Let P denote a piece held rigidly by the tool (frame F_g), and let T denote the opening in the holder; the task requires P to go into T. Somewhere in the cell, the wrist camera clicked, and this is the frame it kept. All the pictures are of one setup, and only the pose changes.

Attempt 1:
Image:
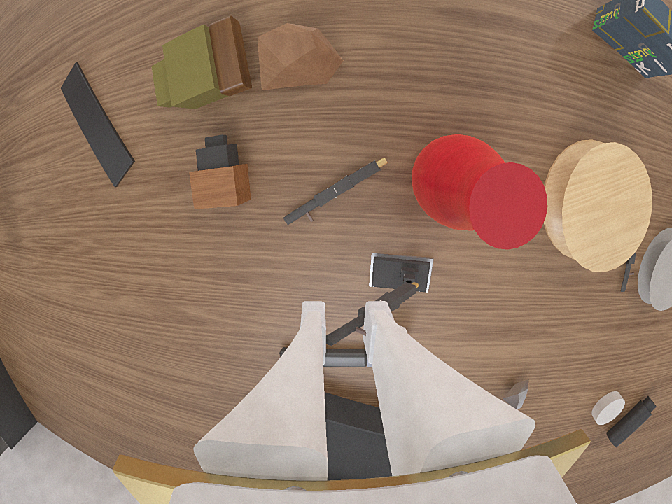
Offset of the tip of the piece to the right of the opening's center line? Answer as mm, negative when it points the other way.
4

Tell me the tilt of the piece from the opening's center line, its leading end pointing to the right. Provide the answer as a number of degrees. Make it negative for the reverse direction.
28

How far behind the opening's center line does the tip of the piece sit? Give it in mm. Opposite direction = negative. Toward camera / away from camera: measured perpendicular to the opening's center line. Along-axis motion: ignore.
-4

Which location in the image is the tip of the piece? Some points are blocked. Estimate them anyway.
(415, 284)

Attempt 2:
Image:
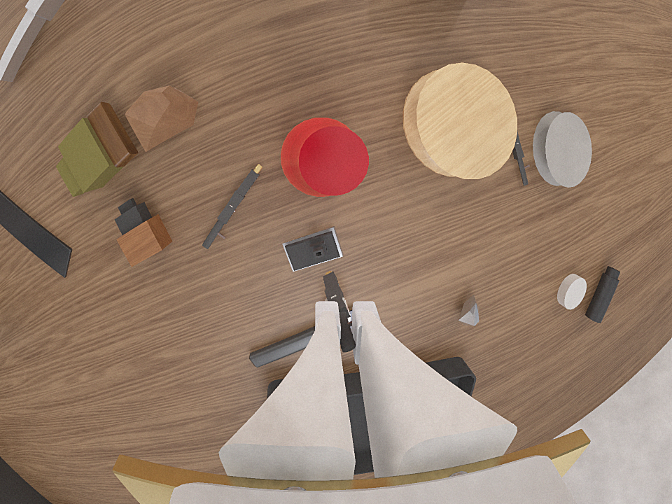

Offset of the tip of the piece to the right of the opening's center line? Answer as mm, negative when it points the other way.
6

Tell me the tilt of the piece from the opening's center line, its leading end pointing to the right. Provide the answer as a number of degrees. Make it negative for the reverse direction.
-4

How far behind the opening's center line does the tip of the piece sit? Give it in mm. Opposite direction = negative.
-1

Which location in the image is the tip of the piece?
(328, 273)
